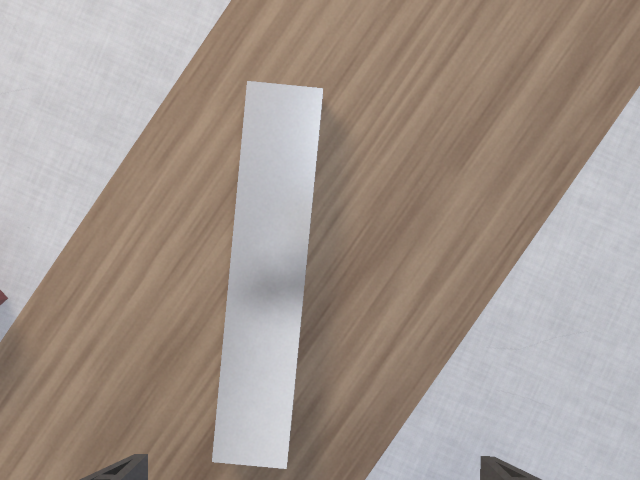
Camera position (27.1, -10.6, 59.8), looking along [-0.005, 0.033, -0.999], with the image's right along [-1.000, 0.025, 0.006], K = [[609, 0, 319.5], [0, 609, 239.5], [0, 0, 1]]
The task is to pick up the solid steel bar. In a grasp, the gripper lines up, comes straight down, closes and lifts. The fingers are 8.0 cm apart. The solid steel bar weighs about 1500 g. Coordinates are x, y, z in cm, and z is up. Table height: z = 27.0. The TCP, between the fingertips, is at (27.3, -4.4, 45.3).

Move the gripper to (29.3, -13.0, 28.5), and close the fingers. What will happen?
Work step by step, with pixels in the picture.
Open fingertips: (193, 174) and (350, 175)
Their height above the table: 1.5 cm
Way in: clear.
The fingers overlap it by 1.2 cm from their tips.
Width at the pads: 3.8 cm
Once gripped, the pads press on it head-on.
Weight: about 1500 g
Center of mass: (269, 274), 5.2 cm horizontally from the middle of where it's gripped
That's more twist than the pads can resist.
Answer: It swings in the fingers, since they grip too far from its center of mass.

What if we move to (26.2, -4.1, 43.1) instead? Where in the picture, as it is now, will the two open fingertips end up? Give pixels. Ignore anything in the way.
(209, 452) and (497, 454)

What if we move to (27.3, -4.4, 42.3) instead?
(177, 433) and (451, 435)
